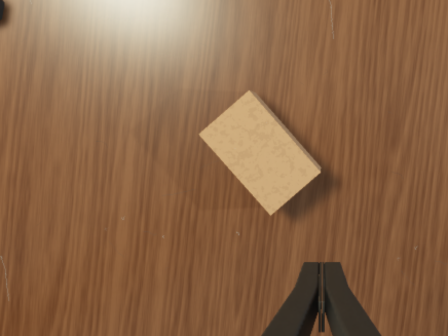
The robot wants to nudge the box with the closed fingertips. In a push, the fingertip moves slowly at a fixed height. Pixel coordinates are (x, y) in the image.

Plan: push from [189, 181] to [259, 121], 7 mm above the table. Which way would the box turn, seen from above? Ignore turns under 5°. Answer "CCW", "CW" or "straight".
CW
